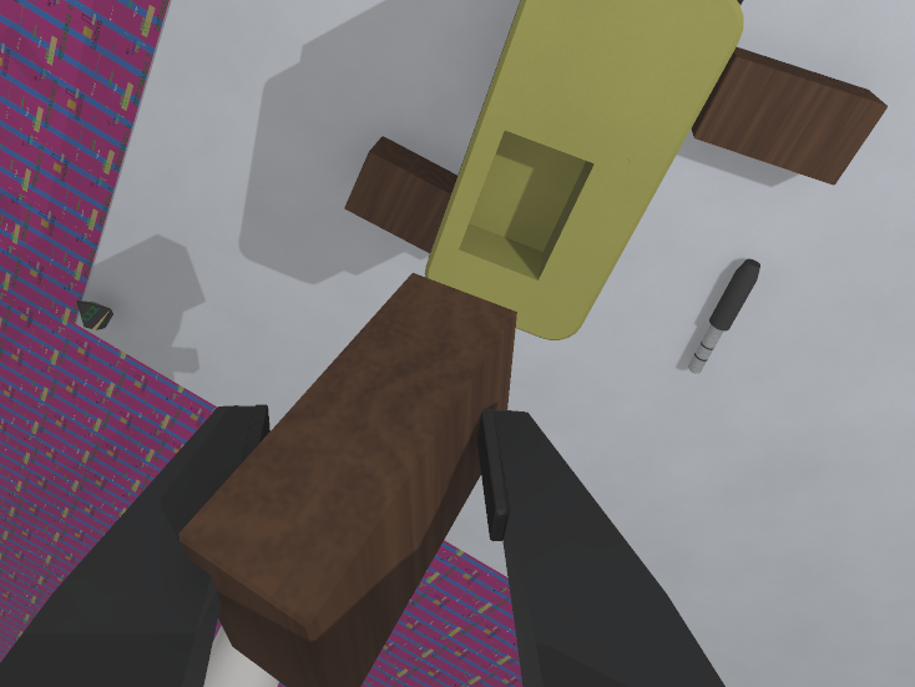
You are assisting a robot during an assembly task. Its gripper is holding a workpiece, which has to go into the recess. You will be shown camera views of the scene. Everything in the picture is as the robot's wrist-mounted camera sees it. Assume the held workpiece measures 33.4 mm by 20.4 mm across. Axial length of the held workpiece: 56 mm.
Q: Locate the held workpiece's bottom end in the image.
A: (462, 354)

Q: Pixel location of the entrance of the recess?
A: (522, 209)

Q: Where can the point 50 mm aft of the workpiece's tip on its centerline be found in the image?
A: (294, 594)

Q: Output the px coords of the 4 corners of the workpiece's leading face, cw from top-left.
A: (416, 273), (515, 311), (504, 427), (420, 389)

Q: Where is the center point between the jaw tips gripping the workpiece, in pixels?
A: (375, 420)

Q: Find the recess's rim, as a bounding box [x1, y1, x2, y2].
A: [458, 130, 594, 280]

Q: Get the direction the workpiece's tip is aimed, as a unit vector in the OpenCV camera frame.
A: [0.50, -0.54, 0.67]

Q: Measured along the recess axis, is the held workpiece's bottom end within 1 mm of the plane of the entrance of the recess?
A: No

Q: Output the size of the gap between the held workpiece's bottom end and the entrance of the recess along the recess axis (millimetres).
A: 48.0 mm

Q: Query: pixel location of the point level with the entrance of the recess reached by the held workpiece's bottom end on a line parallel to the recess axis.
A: (498, 234)

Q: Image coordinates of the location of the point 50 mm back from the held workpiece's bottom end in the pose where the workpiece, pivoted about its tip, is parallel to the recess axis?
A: (386, 605)

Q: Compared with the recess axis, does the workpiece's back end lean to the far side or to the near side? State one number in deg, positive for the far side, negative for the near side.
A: 11

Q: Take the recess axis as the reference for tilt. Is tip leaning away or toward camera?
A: toward

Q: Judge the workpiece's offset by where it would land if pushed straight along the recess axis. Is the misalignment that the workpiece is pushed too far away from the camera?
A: Yes

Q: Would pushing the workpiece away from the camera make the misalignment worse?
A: Yes

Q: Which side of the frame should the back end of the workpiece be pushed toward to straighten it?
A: Right

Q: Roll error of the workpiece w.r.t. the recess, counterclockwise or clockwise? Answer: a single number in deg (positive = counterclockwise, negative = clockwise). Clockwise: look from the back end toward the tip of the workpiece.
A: 14
